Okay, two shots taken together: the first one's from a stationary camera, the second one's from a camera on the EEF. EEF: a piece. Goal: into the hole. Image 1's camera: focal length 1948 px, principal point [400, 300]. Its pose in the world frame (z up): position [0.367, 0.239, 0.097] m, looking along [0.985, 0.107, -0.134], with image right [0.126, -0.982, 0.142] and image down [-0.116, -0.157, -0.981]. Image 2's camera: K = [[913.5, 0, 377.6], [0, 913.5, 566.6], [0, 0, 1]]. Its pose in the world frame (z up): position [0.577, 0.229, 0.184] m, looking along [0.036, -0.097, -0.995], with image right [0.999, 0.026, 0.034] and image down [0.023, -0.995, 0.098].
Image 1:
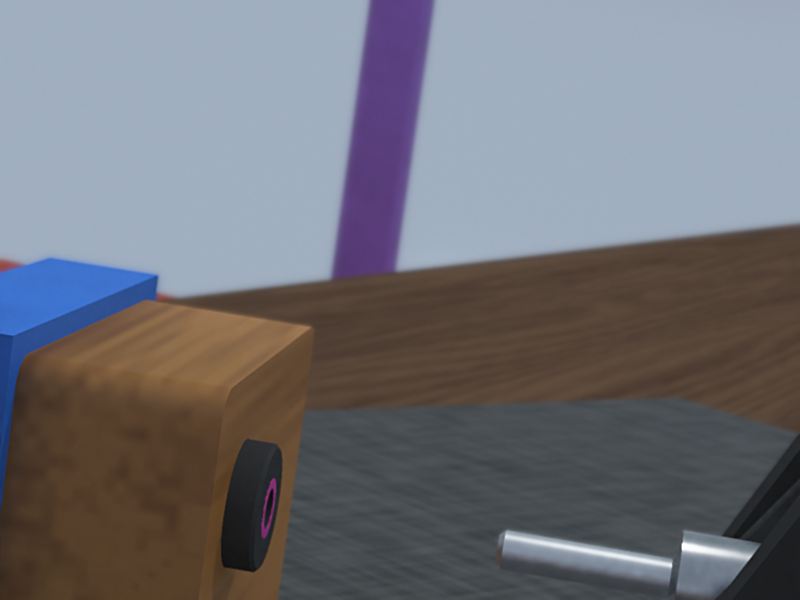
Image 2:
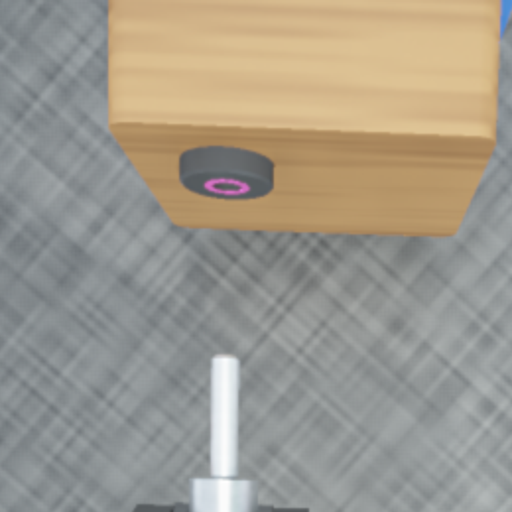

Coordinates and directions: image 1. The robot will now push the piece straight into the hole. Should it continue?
Yes. It's lined up and straight, so push it straight in.
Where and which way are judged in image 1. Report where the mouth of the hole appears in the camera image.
[268, 508]
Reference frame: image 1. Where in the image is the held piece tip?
[497, 548]
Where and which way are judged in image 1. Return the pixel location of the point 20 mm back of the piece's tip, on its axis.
[695, 583]
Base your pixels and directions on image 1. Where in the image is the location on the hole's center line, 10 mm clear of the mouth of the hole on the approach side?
[364, 525]
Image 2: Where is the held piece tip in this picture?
[225, 355]
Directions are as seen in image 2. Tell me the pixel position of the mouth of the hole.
[226, 186]
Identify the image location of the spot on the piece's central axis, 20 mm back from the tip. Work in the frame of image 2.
[223, 493]
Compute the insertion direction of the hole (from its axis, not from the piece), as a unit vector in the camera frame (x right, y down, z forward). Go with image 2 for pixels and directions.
[0.03, -0.99, -0.10]
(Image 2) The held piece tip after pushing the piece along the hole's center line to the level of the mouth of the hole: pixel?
[226, 186]
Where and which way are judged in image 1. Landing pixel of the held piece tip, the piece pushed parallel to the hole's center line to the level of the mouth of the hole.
[268, 509]
